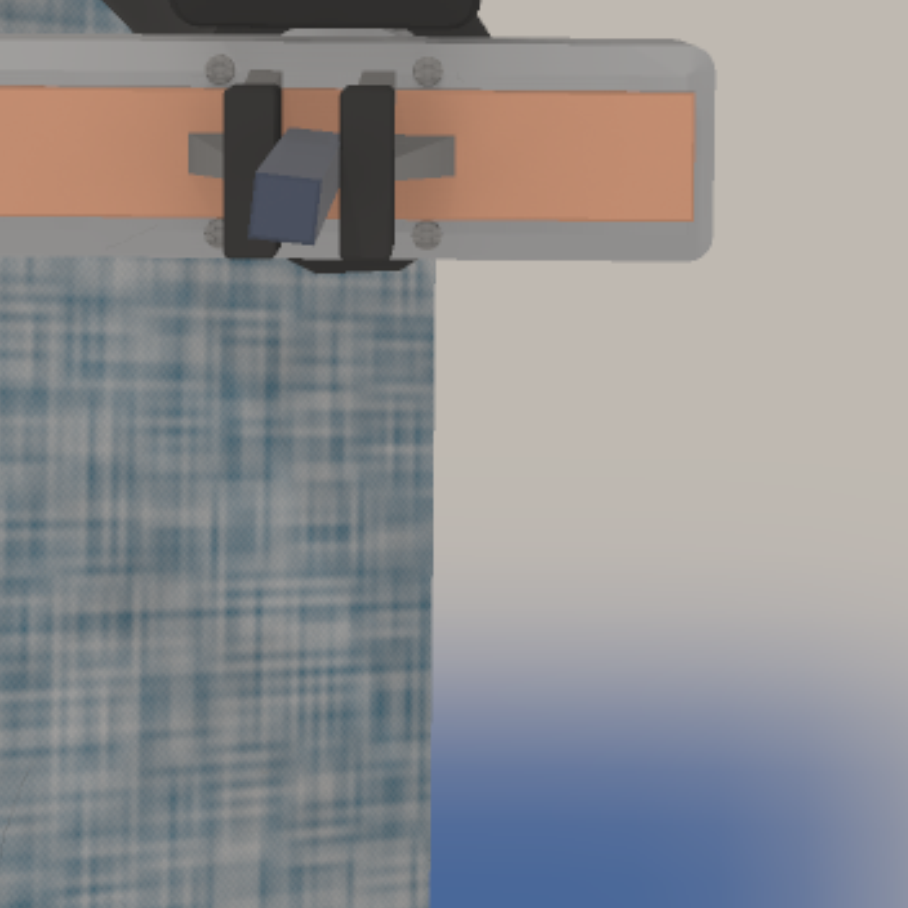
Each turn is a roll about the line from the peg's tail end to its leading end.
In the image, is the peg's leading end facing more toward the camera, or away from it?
Toward
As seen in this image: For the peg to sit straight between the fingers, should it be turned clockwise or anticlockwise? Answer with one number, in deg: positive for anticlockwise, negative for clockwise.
+6
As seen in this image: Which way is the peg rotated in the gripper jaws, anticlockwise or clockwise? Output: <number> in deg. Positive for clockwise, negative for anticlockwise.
+6
